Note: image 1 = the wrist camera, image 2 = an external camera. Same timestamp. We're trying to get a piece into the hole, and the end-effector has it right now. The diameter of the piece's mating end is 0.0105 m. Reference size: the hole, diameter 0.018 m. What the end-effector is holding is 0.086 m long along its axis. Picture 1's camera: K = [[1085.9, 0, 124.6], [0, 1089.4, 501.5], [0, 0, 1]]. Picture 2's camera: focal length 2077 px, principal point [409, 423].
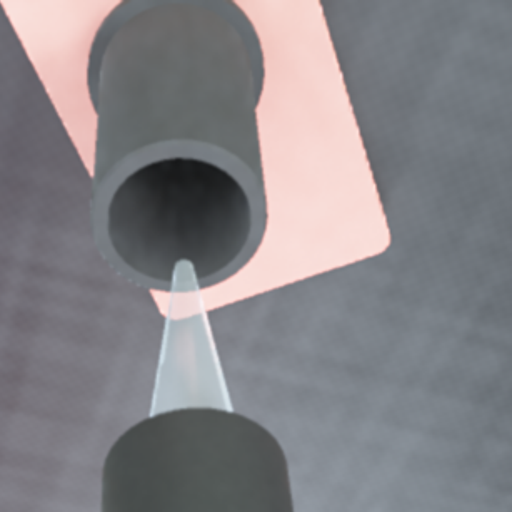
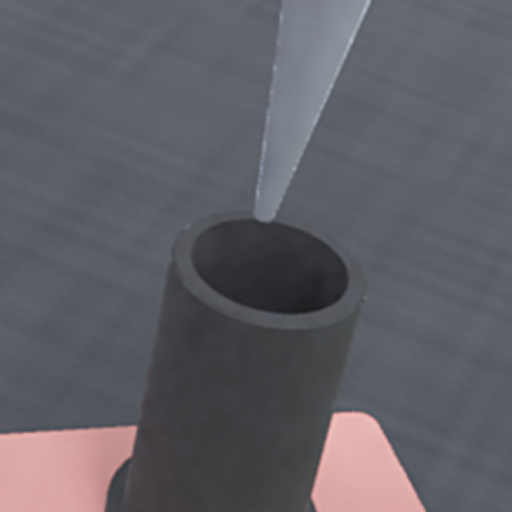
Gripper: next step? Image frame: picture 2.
Tilt the piece's rear end 2.7° left, pivoting on its leading end. Then guide it straight in.
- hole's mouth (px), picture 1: [178, 222]
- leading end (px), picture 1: [183, 267]
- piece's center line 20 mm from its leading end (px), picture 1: [189, 370]
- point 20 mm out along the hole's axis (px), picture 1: [181, 325]
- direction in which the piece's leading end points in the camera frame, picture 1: [0.01, -0.71, 0.70]
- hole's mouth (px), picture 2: [270, 265]
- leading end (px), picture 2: [263, 216]
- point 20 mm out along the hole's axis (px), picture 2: [305, 112]
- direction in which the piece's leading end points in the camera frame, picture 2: [-0.27, 0.75, 0.61]
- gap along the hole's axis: 6.5 mm
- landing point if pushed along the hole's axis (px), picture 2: [252, 264]
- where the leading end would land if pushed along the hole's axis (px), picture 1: [183, 236]
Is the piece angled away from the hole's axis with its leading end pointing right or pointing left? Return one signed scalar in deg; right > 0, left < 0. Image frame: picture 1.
-0.8
